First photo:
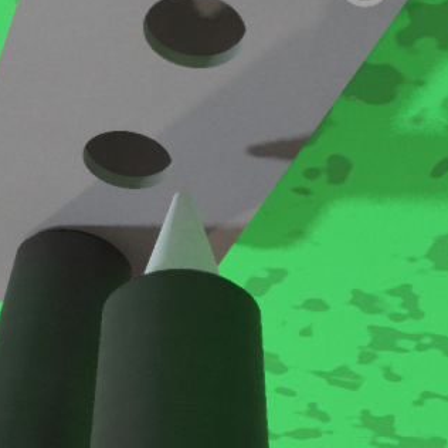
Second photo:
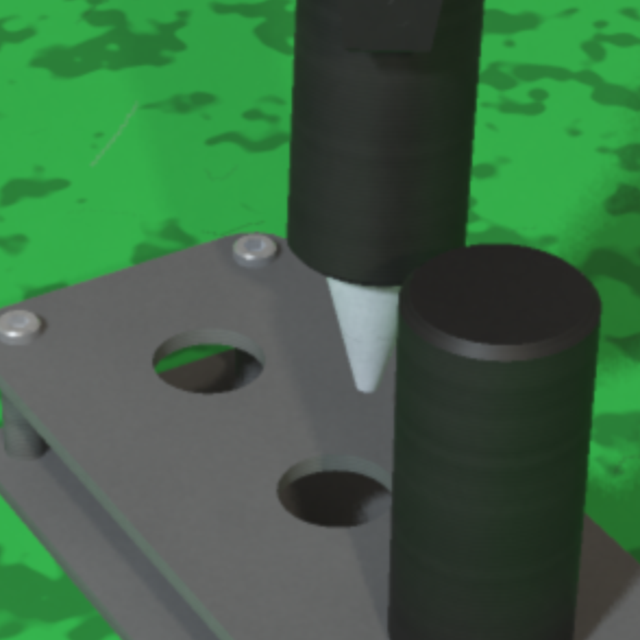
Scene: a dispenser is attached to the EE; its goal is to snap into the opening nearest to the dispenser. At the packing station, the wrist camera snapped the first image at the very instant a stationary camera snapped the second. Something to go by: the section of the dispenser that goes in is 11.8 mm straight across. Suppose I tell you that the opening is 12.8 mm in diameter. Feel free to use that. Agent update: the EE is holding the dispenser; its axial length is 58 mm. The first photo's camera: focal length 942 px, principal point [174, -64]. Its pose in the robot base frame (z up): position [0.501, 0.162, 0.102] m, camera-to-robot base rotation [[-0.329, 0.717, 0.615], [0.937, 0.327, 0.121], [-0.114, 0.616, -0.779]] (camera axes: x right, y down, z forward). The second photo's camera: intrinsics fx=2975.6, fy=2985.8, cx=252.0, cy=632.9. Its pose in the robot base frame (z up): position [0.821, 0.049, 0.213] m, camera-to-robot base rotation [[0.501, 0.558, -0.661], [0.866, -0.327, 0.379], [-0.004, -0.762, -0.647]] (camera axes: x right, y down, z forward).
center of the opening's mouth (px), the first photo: [127, 160]
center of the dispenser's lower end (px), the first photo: [183, 196]
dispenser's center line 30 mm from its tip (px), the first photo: [180, 426]
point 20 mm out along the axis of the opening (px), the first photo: [102, 289]
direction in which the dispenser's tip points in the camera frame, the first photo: [0.02, -0.59, 0.81]
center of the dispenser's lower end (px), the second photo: [367, 386]
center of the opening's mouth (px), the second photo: [336, 490]
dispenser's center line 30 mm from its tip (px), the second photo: [382, 129]
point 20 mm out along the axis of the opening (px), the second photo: [339, 334]
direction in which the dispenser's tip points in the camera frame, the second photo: [-0.03, 0.82, 0.57]
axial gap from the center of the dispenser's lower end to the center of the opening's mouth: 7 mm
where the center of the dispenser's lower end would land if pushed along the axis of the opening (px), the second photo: [365, 441]
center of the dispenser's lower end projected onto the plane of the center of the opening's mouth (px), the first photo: [189, 152]
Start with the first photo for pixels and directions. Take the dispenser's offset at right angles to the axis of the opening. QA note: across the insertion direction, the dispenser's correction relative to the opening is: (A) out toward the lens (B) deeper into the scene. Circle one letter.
B
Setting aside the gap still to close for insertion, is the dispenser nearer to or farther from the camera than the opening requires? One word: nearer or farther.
nearer
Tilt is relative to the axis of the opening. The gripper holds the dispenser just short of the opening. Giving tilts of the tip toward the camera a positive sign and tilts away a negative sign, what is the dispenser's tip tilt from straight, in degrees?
-3°
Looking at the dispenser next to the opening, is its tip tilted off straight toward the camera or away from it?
Its tip is tilted off away from the camera.
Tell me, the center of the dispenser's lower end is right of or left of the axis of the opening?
right
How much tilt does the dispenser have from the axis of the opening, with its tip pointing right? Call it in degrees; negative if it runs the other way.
-5
